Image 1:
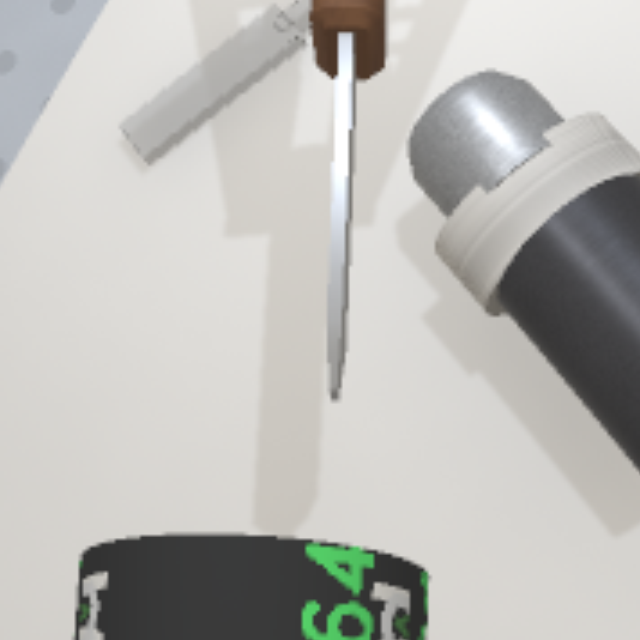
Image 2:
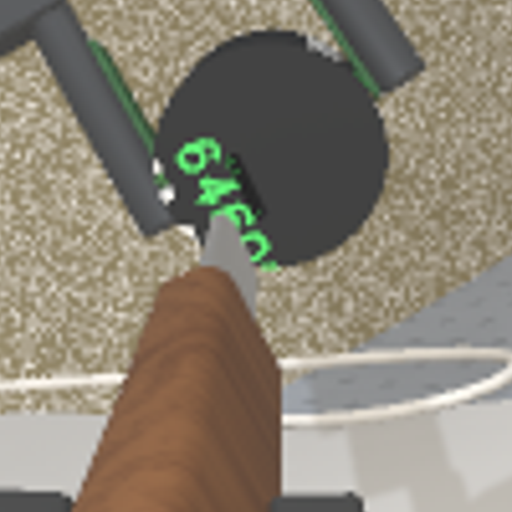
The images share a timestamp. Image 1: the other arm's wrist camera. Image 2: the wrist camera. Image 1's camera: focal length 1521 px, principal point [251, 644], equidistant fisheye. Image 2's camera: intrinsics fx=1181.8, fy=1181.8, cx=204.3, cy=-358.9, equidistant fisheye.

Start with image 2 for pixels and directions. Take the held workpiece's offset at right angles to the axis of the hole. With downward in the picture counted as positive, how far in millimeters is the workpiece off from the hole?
+3 mm
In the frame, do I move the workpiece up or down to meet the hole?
up
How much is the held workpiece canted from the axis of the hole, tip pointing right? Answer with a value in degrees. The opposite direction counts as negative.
0
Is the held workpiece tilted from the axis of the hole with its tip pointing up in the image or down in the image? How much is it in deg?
0°
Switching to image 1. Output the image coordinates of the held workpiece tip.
[333, 395]
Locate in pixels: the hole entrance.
[308, 576]
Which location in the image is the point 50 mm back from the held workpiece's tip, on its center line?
[348, 53]
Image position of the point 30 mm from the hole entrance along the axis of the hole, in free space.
[319, 343]
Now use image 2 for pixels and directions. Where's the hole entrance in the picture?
[246, 187]
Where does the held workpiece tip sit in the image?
[237, 235]
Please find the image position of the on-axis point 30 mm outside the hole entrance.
[239, 225]
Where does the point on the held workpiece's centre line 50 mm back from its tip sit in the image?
[220, 335]
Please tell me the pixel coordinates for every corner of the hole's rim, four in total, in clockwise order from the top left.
[223, 158], [237, 152], [269, 215], [255, 221]
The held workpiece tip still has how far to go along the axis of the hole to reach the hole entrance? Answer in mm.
24 mm
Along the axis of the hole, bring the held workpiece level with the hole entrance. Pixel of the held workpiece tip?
[243, 203]
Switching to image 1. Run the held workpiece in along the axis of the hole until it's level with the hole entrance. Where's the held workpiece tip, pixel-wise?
[325, 580]
